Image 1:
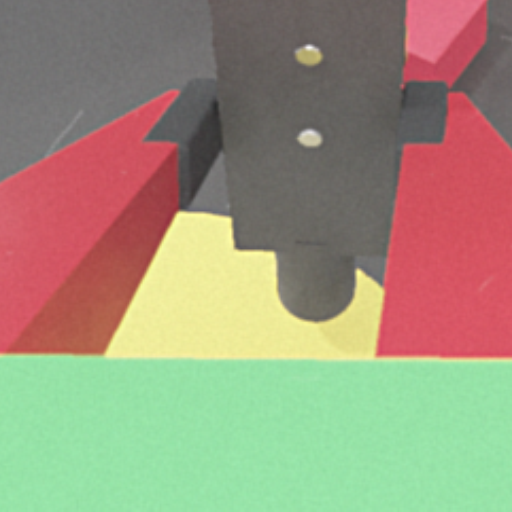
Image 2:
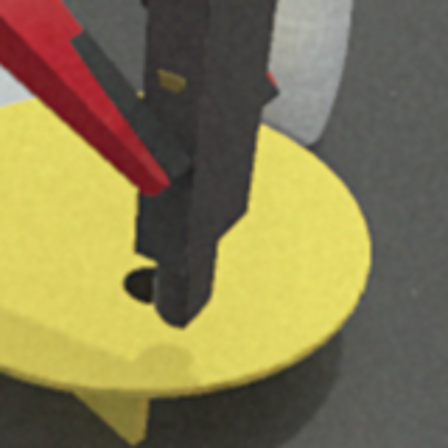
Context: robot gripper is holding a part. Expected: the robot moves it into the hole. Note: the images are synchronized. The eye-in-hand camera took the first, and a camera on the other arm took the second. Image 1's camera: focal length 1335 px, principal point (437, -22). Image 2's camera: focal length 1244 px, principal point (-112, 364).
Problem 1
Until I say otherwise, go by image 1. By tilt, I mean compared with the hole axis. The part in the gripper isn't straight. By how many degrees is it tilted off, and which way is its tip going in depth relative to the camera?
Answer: 2°, tip away from the camera
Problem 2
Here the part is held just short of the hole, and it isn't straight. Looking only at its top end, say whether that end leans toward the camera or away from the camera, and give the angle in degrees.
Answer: Toward the camera, 2°
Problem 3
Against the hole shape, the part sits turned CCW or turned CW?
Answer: CCW
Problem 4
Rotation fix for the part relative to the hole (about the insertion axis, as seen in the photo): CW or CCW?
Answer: CW
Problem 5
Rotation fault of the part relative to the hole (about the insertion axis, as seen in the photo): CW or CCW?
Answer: CCW
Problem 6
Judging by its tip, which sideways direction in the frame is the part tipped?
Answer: Left
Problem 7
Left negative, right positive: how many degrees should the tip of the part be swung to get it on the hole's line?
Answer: 3°
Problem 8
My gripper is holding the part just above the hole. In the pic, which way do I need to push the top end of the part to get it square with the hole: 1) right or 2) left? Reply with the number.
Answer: 2
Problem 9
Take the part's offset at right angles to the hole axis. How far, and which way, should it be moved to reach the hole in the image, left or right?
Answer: 15.9 mm left
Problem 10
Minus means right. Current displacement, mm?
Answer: -15.9 mm
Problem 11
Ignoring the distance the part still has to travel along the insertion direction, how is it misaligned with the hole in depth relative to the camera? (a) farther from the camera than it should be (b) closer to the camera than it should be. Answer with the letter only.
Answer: a
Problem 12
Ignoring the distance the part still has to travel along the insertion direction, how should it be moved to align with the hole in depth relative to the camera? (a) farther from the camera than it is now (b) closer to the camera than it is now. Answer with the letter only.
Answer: b
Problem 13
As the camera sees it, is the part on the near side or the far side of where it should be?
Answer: the far side
